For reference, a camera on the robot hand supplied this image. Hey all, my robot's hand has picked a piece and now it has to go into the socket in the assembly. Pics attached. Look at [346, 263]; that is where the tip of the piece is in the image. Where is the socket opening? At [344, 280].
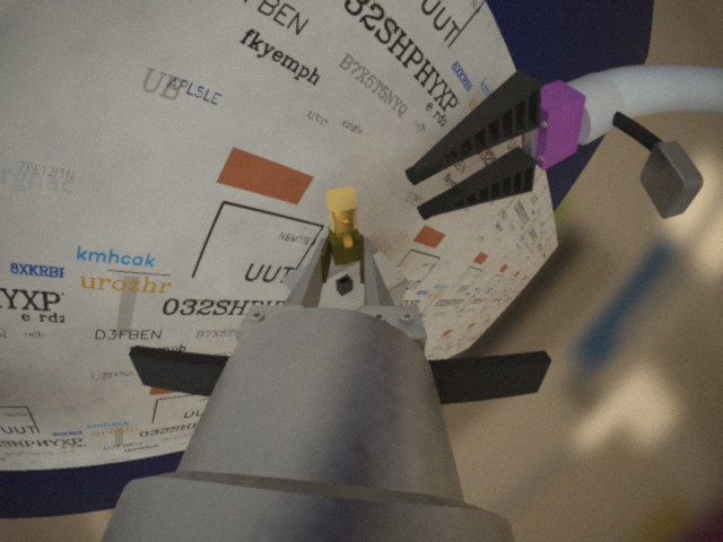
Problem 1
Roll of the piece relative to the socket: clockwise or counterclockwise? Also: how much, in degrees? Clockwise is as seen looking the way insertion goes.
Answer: Unclear from this view: somewhere between 49° clockwise and 10° clockwise. I'd look again from closer, or from another side.

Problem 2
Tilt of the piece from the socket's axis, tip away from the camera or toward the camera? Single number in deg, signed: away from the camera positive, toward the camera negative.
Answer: 13

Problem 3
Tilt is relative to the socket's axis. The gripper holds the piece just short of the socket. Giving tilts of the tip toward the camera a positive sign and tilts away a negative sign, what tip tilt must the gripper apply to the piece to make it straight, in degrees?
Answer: +13°

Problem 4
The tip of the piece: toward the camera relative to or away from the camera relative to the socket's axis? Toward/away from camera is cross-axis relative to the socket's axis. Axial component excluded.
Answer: toward

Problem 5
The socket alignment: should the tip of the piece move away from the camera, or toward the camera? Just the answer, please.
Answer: away

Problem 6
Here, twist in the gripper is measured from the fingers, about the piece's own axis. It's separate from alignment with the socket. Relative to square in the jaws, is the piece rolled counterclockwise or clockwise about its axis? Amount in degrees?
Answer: Unclear from this view: somewhere between 17° clockwise and 23° counterclockwise. A closer look or another angle would help.
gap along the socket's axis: 24 mm
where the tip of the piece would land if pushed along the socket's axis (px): [347, 285]
